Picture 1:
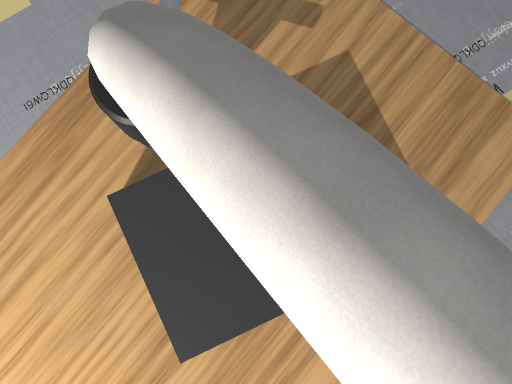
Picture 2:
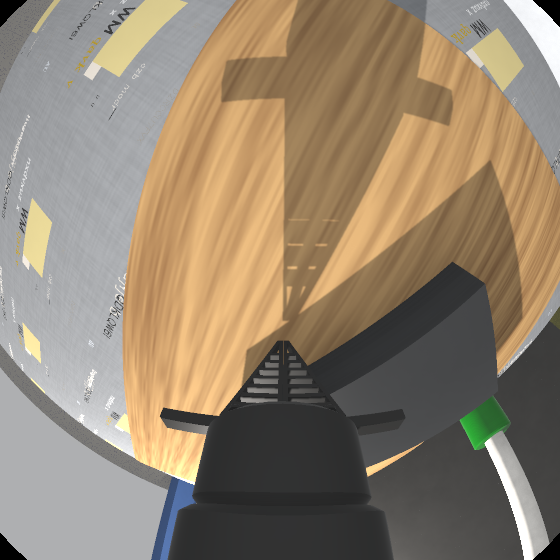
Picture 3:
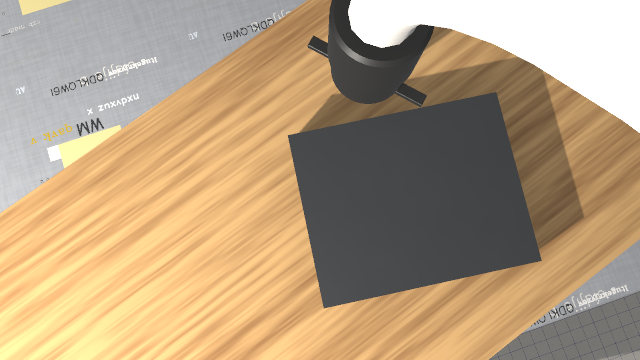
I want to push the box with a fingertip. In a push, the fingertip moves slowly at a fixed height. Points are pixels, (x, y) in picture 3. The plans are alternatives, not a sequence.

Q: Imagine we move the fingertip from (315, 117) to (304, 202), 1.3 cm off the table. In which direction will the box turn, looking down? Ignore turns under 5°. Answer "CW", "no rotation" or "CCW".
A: CCW

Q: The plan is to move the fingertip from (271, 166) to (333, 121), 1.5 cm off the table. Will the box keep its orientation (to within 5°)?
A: No.

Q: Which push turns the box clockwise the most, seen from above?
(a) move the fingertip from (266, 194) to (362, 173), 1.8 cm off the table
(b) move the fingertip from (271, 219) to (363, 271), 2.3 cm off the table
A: (a)

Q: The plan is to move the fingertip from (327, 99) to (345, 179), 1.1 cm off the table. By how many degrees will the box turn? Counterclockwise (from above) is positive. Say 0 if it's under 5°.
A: 18

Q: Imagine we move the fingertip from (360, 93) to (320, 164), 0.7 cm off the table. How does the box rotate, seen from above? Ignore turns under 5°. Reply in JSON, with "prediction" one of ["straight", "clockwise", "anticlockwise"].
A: {"prediction": "anticlockwise"}

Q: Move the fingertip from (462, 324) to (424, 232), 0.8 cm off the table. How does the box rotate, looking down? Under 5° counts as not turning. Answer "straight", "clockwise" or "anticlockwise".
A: straight

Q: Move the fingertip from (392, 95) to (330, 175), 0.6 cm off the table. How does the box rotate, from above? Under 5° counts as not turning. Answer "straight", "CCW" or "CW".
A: CCW

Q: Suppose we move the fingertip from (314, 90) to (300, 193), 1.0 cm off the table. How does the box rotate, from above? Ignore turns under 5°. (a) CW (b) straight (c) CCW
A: c
